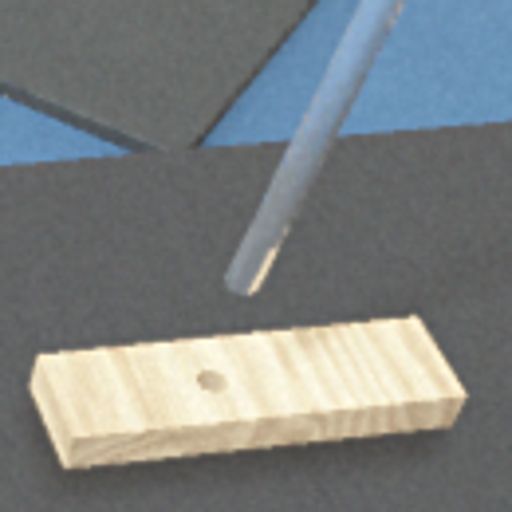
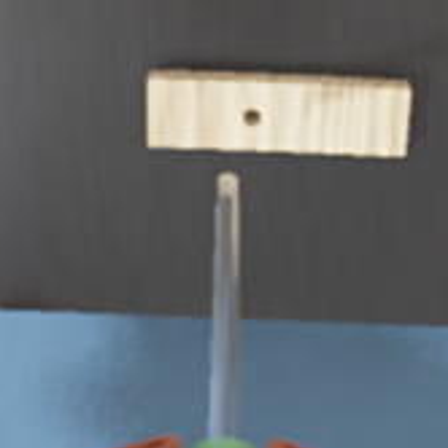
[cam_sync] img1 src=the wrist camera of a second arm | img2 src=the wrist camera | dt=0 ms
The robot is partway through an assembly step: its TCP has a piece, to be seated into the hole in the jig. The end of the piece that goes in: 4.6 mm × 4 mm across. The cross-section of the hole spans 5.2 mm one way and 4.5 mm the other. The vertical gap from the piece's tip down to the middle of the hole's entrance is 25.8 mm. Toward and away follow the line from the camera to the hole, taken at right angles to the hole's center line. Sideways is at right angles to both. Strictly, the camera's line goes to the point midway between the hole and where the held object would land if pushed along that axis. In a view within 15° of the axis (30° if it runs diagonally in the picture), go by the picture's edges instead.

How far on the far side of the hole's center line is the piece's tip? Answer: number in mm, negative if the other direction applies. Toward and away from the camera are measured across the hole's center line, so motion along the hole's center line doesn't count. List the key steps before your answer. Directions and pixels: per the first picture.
The first picture: tip at [240, 284], hole at [213, 381]
The second picture: tip at [227, 181], hole at [252, 117]
Let g be the gap along the axis, d the offset away from the first picture's camera, and s the offset to the right in the first picture
s ≈ -1.0 mm
In the first picture it looks 13.8 mm out along the axis: 0.74 g + 0.68 d = 13.8
In the second picture it looks 14.0 mm out along the axis: 0.34 g - 0.75 d + 0.56 s = 14.0
Solving: g = 25.8 mm, d = -7.7 mm
Answer: -7.7
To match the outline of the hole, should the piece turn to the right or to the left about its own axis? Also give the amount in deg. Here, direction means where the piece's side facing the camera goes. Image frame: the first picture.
Can't tell exactly from this view: somewhere between 27° left and 7° right. A closer look or another angle would help.
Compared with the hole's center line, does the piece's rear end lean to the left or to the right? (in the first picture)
Right
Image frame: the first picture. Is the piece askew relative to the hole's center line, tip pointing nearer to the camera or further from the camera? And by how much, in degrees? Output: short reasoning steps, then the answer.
If it were straight, the piece would be seen about 50° from end-on
It's seen about 45° from end-on
Its rear end leans 50 - 45 = 5° nearer to the camera, so its tip points further from the camera
Answer: 5° further
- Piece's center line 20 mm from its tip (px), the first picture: [290, 185]
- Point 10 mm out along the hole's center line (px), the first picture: [230, 334]
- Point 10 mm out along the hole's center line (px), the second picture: [252, 132]
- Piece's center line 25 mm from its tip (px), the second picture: [227, 244]
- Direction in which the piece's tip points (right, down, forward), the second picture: [0.05, -0.63, 0.77]
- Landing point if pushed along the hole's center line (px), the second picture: [229, 139]
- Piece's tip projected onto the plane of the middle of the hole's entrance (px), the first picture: [194, 412]
